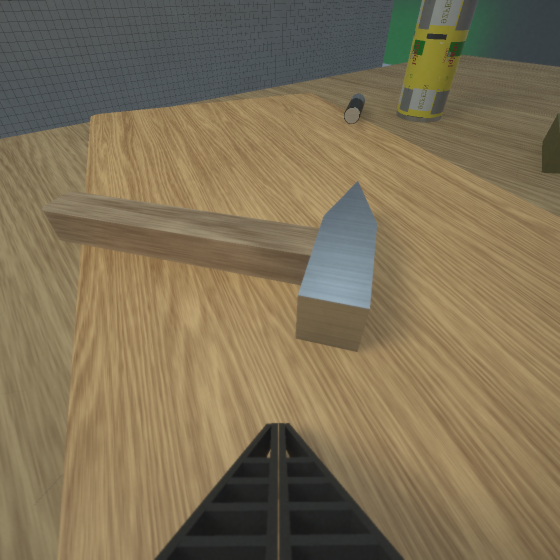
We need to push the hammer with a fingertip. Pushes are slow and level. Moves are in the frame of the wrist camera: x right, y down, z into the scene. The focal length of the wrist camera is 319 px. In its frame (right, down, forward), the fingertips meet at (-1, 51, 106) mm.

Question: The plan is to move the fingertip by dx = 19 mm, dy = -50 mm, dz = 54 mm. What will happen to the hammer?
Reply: It slides along with almost no turn.

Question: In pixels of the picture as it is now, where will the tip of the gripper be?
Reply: (316, 282)

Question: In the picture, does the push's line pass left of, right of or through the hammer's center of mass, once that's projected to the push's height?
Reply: Through it

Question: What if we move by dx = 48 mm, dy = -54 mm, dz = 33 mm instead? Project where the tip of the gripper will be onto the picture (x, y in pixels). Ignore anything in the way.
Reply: (387, 274)

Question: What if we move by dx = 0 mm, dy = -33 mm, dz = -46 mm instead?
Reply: (277, 374)

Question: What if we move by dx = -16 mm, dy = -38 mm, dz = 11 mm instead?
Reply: (235, 315)

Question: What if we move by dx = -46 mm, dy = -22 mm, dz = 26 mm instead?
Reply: (168, 350)

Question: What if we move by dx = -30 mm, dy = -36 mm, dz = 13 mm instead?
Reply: (197, 319)
